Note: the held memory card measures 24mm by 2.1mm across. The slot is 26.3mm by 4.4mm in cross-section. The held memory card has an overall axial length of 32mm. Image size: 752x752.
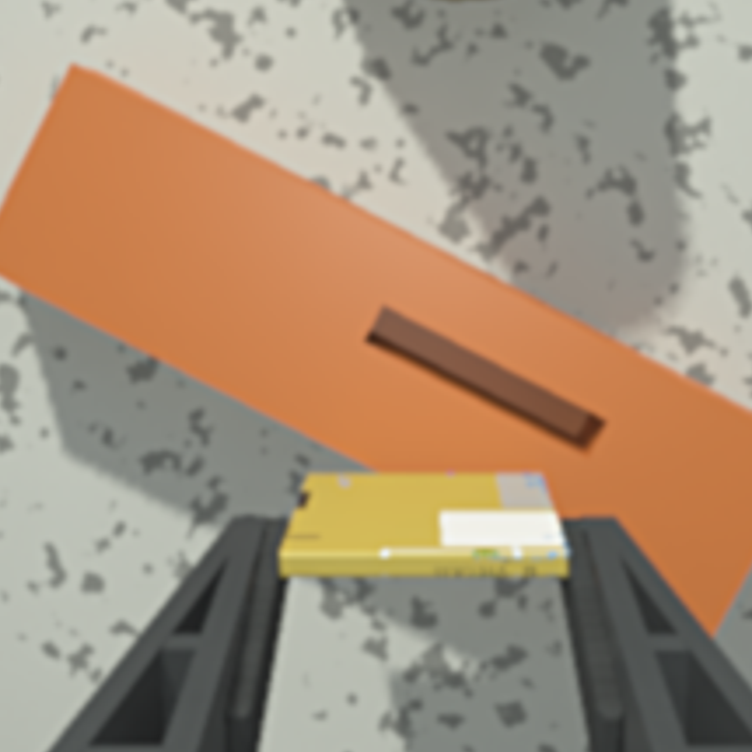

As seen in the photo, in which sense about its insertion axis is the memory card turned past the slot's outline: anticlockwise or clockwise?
anticlockwise
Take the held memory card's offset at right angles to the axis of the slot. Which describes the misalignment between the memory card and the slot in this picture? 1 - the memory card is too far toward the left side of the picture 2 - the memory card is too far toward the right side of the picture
1
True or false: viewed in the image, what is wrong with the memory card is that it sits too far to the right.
False
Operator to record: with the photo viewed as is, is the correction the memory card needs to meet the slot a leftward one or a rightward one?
Rightward
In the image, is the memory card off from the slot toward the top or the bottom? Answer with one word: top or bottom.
bottom
